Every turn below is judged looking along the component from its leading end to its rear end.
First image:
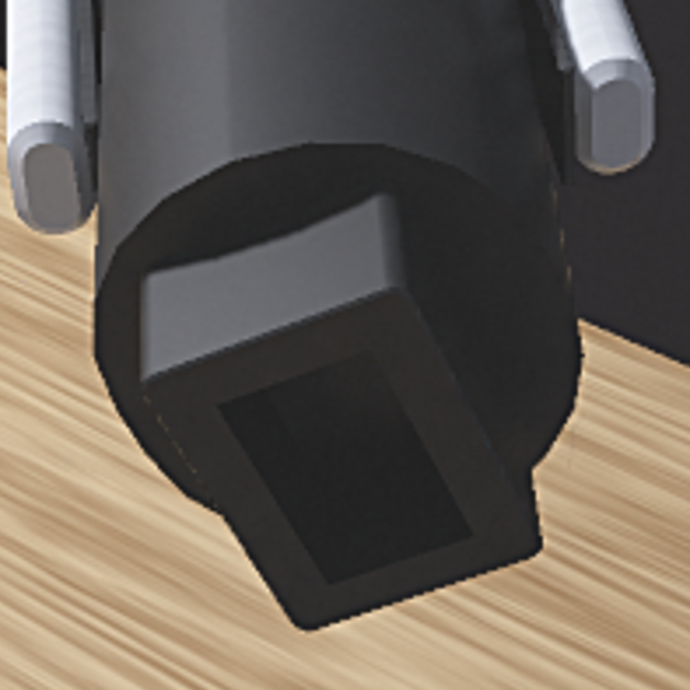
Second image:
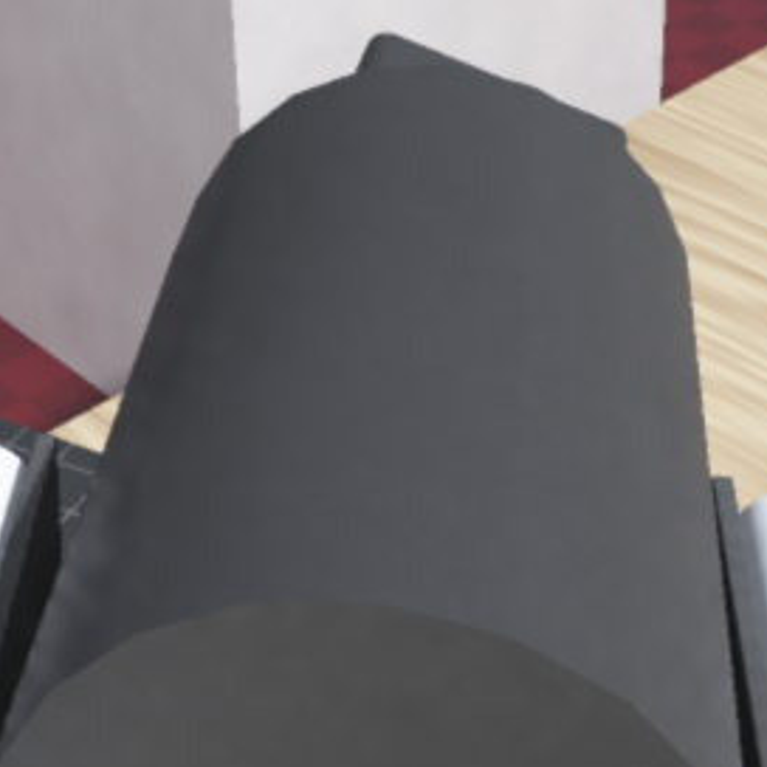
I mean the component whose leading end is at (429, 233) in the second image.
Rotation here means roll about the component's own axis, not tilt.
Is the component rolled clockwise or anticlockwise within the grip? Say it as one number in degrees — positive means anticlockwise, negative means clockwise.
20
